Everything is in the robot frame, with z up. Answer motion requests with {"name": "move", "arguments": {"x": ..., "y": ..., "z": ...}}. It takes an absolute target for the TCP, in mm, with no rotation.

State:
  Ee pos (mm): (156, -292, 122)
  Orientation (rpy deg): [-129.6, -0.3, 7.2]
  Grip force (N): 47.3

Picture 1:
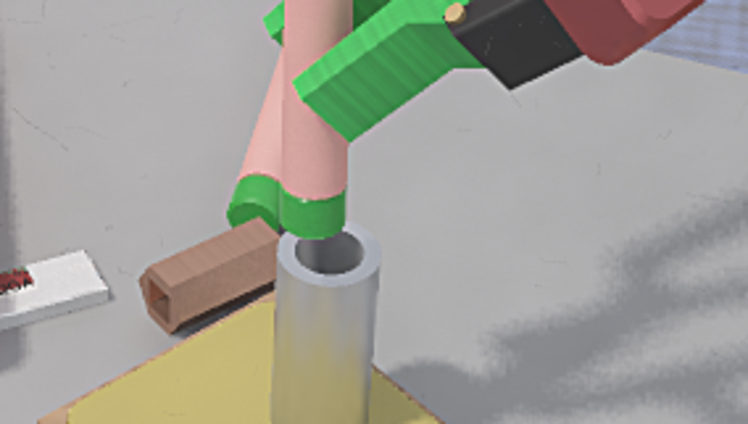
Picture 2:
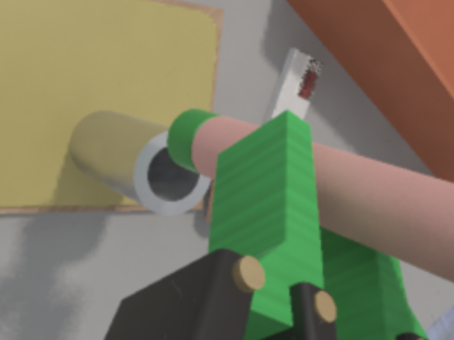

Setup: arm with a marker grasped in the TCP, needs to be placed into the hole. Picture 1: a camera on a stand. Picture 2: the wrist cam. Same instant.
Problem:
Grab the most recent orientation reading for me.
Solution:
[-129.6, -0.3, 7.2]
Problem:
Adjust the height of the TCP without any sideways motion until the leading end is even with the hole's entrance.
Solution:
{"name": "move", "arguments": {"x": 156, "y": -292, "z": 101}}
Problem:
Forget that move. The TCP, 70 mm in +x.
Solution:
{"name": "move", "arguments": {"x": 226, "y": -292, "z": 122}}
